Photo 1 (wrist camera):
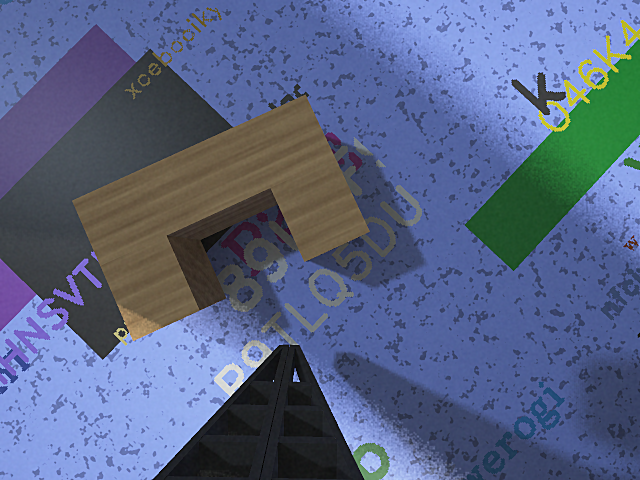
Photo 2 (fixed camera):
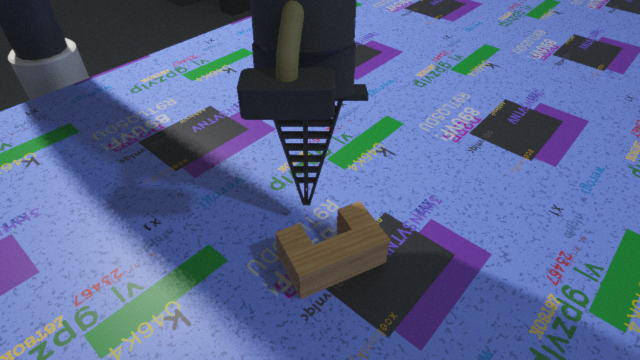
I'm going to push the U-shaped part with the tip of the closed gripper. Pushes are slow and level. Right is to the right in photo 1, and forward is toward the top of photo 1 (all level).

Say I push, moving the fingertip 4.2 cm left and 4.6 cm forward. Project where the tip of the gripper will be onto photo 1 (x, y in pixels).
(168, 220)

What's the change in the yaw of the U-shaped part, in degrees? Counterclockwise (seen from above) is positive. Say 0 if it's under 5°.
-16
